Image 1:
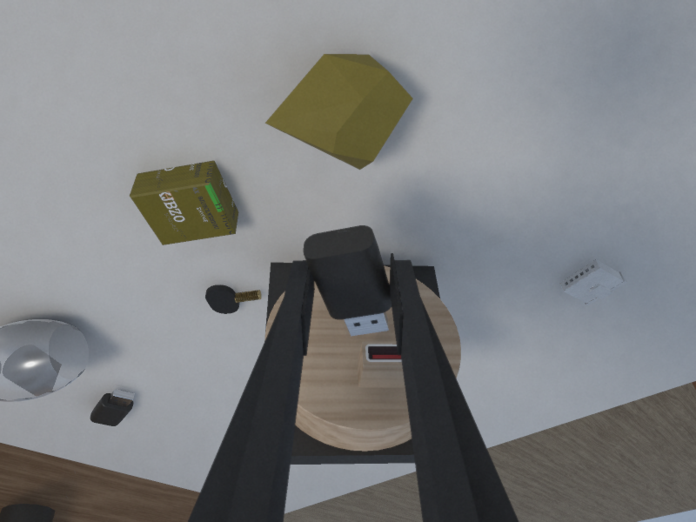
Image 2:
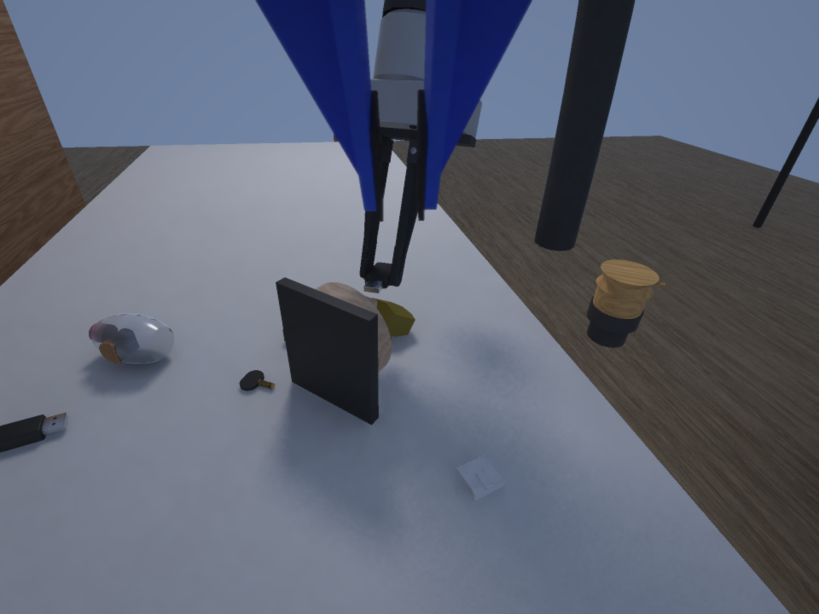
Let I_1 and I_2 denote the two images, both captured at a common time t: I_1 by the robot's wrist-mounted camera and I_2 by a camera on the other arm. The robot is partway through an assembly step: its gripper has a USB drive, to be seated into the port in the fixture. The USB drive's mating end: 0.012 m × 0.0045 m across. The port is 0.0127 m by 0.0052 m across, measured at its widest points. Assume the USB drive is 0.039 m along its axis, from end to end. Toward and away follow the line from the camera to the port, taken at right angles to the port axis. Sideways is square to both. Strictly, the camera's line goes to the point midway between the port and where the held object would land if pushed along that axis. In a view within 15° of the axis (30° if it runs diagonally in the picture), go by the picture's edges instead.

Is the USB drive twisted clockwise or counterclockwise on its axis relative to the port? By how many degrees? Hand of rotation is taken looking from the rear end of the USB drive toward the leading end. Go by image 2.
Clockwise, 2°
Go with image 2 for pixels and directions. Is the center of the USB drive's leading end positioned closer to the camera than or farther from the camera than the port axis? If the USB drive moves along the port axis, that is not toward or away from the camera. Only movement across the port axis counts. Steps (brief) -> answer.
Image 2: leading end at (371, 290), port at (367, 302)
Image 1: leading end at (369, 327), port at (387, 353)
Let g be the gap along the axis, d the offset away from image 2's camera, and s the offset downward in image 2
s ≈ -5.4 mm
In image 2 it looks 7.5 mm out along the axis: 0.75 g - 0.66 d - 0.01 s = 7.5
In image 1 it looks -7.3 mm across the axis (right is positive): -0.88 d + 0.47 s = -7.3
Solving: g = 14.7 mm, d = 5.4 mm
Answer: Farther
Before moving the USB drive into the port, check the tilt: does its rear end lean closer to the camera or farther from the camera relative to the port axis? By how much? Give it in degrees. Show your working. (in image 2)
Leading end at (371, 290)
30 mm back along its center line: (383, 272)
If it were straight, that would be at (393, 274)
The difference has a component of 6.6 px farther from the camera
At about 0.91 px/mm, that's 6.6 / 0.91 = 7.3 mm
Its rear end leans asin(7.3 / 30) = 14° that way, so its leading end points closer to the camera
Answer: Farther, 14°
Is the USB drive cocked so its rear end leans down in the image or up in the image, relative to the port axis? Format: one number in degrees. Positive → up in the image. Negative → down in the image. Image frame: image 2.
12
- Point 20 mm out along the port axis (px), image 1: (396, 318)
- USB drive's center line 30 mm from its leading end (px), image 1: (346, 264)
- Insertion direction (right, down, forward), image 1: [-0.09, 0.65, 0.75]
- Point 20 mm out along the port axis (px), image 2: (383, 290)
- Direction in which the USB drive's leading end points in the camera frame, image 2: [-0.24, 0.50, -0.83]
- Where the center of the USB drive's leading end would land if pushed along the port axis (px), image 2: (359, 298)
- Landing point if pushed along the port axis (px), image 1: (364, 352)
